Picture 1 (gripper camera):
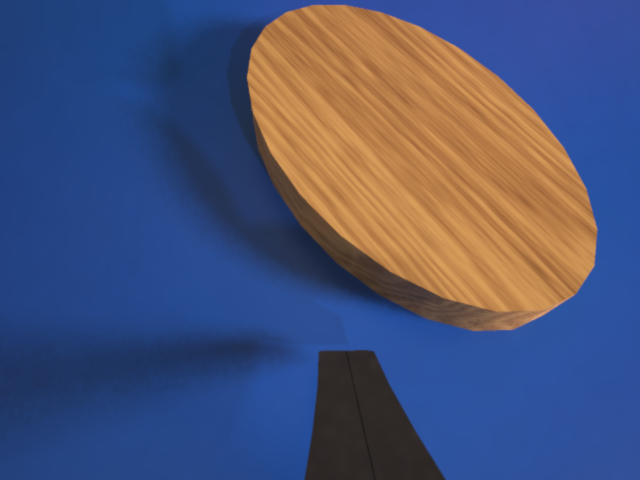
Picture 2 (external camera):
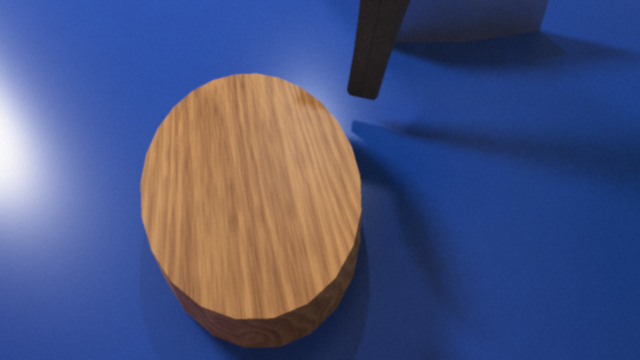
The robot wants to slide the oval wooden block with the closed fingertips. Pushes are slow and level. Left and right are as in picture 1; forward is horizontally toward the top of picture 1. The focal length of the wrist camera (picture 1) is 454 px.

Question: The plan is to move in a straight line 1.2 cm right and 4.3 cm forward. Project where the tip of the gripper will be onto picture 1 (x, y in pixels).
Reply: (385, 203)

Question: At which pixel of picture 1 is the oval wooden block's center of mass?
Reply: (401, 148)

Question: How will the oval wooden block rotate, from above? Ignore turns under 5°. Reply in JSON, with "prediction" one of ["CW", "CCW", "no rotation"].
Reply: {"prediction": "no rotation"}
